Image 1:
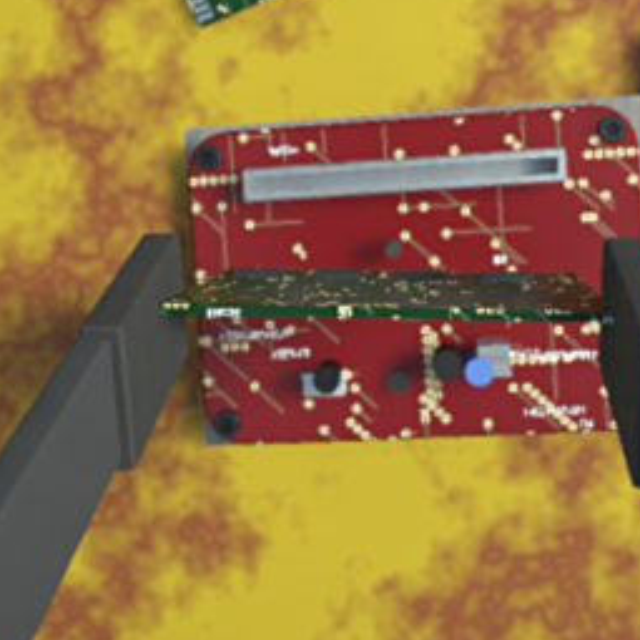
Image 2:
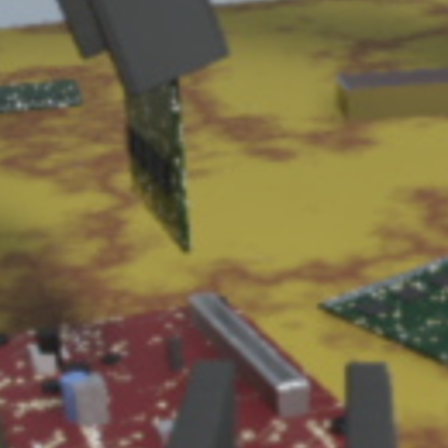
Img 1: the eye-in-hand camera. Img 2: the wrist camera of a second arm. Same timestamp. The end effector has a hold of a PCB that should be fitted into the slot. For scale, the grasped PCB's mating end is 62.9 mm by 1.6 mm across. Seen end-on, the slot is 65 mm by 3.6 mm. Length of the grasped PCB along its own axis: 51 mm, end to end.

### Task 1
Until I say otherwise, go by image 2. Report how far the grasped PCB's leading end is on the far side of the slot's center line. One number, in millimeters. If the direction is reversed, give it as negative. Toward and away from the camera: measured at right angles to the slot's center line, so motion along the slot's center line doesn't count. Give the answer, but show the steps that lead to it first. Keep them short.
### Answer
Leading end at (157, 218), slot at (240, 333)
Gap along the axis ≈ 30.1 mm
Pushed straight in, it lands at (169, 345)
Its miss has a component of 5.7 px towards the camera
Scale that way ≈ 1.49 px/mm
Offset = 5.7 / 1.49 = 3.8 mm
=> -3.8
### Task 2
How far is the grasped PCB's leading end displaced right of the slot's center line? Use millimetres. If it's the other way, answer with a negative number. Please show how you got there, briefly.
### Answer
Leading end at (157, 218), slot at (240, 333)
Gap along the axis ≈ 30.1 mm
Pushed straight in, it lands at (169, 345)
Its miss has a component of 71.8 px left
Scale that way ≈ 4.34 px/mm
Offset = 71.8 / 4.34 = 16.5 mm
=> -16.5
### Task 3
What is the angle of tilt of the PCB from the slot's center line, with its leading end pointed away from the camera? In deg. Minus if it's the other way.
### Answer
-1
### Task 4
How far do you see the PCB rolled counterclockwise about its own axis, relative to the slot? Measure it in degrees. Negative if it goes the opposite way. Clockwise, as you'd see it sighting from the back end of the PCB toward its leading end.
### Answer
-4
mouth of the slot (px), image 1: (401, 175)
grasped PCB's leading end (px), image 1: (398, 274)
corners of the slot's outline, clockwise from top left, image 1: (249, 177), (557, 156), (559, 173), (250, 194)
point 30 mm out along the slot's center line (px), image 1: (395, 181)
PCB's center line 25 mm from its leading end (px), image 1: (391, 290)
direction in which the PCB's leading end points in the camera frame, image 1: [0.13, 0.02, 0.99]
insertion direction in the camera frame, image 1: [0.12, 0.00, 0.99]
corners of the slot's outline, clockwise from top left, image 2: (194, 296), (207, 294), (298, 380), (281, 383)
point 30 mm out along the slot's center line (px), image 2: (231, 208)
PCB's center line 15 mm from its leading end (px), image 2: (152, 152)
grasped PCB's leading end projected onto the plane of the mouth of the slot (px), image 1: (404, 256)
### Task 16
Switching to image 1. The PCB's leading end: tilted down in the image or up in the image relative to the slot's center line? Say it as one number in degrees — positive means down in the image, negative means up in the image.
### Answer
1
